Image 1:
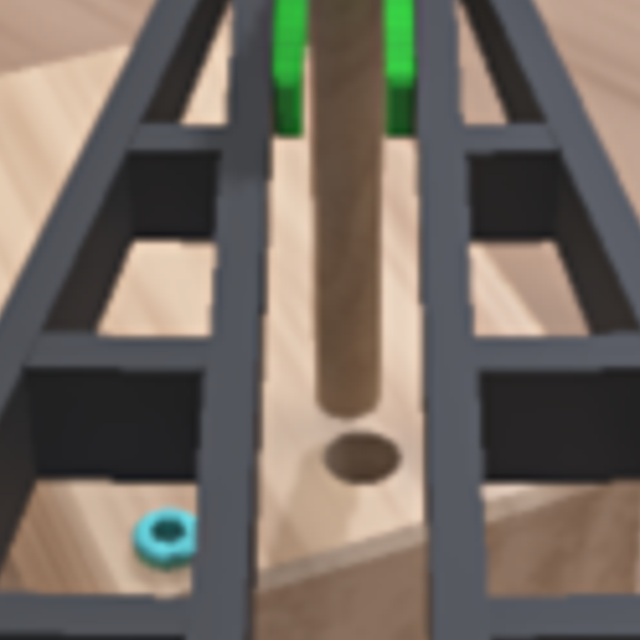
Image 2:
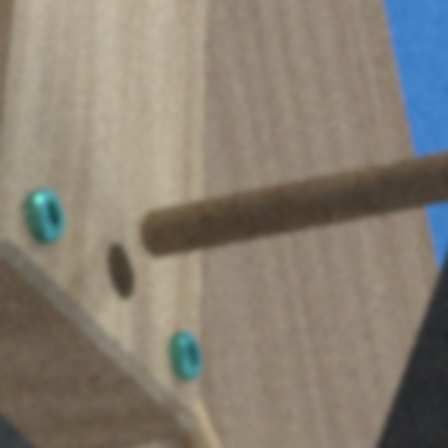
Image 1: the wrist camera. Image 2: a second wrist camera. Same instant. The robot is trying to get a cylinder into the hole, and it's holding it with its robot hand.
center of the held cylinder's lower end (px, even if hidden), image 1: (348, 400)
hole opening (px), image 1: (362, 457)
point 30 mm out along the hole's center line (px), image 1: (362, 127)
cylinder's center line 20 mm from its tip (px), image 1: (347, 207)
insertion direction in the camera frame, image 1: [0.00, 0.89, 0.45]
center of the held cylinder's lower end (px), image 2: (148, 235)
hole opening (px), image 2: (120, 271)
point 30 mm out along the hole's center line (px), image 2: (416, 193)
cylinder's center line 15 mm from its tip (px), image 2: (289, 207)
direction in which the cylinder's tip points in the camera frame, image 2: [-0.95, 0.22, 0.23]
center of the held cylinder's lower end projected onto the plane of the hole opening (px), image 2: (124, 241)
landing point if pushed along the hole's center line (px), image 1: (348, 425)
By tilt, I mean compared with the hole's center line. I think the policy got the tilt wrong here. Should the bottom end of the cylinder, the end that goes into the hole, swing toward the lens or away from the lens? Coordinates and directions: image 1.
toward
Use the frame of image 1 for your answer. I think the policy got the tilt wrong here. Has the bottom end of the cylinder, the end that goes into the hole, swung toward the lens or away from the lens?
away
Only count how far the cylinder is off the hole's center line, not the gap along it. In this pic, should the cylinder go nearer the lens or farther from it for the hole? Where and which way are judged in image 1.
Nearer
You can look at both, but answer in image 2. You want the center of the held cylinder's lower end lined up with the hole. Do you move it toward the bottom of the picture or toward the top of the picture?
down
